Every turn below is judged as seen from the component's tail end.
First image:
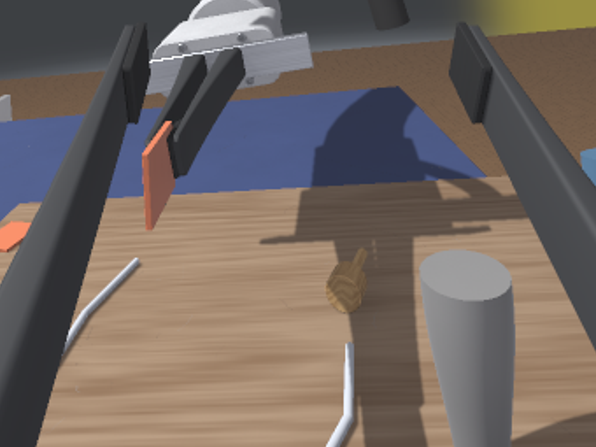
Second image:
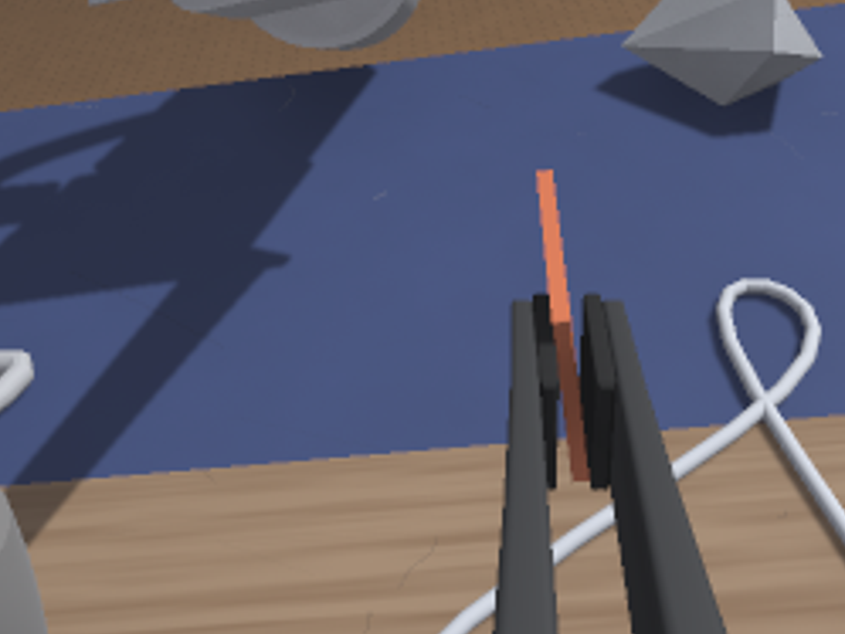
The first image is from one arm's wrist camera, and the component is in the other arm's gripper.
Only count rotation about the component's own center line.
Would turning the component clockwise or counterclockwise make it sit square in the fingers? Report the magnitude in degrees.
Clockwise, 7°
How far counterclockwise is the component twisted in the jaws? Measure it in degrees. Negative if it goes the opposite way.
7
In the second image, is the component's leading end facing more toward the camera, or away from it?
Away
